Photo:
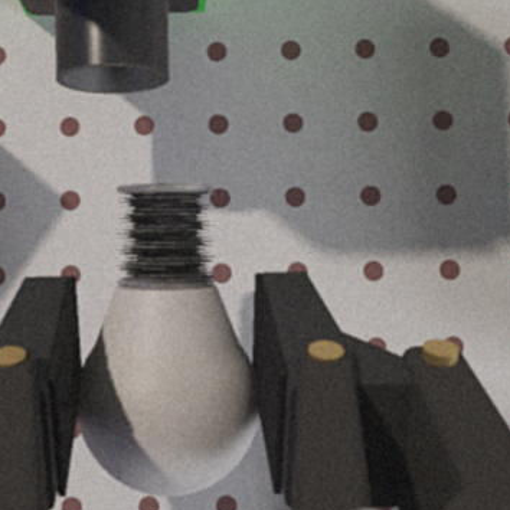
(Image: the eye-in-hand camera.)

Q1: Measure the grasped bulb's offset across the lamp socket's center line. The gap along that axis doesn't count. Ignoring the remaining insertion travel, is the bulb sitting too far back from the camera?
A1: No.
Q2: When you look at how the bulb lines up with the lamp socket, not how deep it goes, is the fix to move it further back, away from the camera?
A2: Yes
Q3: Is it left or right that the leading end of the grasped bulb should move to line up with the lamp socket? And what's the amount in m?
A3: 0.0089 m left
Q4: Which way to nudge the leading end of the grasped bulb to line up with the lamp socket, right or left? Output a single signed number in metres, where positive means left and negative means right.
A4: 0.0089
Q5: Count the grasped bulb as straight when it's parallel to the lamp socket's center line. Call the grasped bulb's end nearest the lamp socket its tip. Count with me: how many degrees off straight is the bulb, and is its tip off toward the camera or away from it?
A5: 7 degrees, toward the camera.
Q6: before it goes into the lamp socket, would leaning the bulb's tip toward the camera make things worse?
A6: yes
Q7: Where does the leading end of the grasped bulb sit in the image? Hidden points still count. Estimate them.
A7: x=165, y=184
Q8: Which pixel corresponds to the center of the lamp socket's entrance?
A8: x=112, y=79
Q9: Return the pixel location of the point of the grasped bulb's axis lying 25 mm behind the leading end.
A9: x=166, y=333
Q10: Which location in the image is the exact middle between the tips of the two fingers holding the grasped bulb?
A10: x=166, y=326
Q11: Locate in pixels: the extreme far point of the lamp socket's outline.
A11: x=114, y=92
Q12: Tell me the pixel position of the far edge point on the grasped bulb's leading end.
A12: x=163, y=185
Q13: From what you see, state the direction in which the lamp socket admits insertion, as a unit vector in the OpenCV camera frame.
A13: [-0.02, -1.00, 0.09]
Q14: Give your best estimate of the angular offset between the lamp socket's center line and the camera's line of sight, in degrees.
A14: 75
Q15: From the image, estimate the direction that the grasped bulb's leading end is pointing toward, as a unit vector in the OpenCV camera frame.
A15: [-0.01, -1.00, -0.02]
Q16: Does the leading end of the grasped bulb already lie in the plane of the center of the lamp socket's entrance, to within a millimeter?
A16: No
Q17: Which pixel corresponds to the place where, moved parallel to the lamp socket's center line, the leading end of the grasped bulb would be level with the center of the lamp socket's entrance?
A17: x=162, y=61
